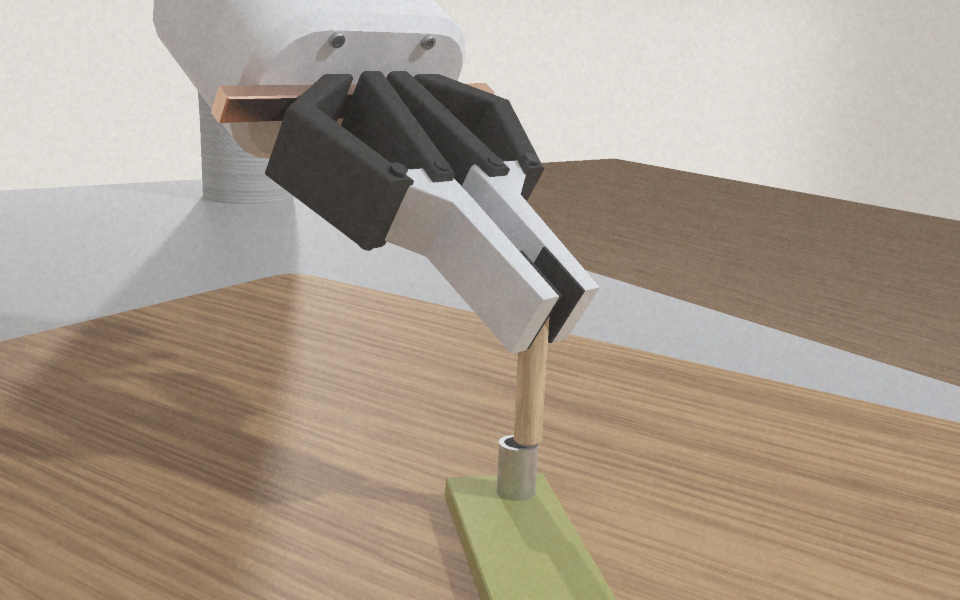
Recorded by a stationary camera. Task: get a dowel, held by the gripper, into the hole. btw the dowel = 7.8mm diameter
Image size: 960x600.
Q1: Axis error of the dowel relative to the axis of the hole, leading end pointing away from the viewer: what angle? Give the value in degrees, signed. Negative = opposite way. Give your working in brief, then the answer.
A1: Leading end at (527,442)
20 mm back along its center line: (531,373)
If it were straight, that would be at (531,373)
The difference has a component of 0.0 px away from the viewer
At about 1.22 px/mm, that's 0.0 / 1.22 = 0.0 mm
Its tail end leans asin(0.0 / 20) = 0° that way
So: 0
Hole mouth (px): (518,442)
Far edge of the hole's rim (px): (519,436)
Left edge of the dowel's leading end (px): (516,441)
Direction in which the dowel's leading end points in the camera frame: [-0.04, 0.96, 0.26]
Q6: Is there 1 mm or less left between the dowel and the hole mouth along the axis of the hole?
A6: Yes
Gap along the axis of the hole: 0.2 mm
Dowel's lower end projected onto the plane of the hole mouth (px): (527,442)
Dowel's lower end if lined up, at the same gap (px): (518,442)
